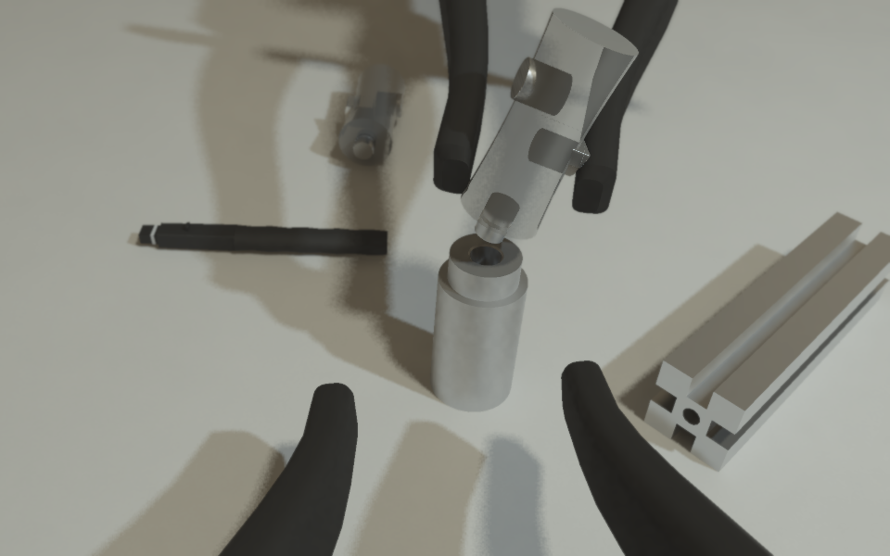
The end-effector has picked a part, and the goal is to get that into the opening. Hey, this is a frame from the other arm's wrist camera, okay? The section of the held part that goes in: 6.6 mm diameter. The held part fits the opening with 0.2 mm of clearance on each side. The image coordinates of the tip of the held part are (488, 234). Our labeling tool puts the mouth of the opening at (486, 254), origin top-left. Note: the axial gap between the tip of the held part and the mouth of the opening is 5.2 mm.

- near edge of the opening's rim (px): (484, 264)
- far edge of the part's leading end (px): (488, 227)
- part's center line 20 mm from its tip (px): (530, 154)
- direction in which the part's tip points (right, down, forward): [-0.39, 0.77, 0.51]
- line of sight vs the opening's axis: 53°
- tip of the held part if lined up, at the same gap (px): (488, 234)
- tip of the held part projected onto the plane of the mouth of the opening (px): (485, 254)
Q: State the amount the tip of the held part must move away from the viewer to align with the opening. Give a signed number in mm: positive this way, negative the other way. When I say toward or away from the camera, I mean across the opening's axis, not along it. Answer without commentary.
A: -0.1
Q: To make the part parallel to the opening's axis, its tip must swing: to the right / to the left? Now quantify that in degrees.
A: right, 19°
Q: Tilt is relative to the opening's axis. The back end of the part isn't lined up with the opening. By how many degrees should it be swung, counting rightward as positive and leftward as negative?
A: -19°
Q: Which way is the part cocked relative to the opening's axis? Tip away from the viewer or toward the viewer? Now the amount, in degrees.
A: toward, 7°
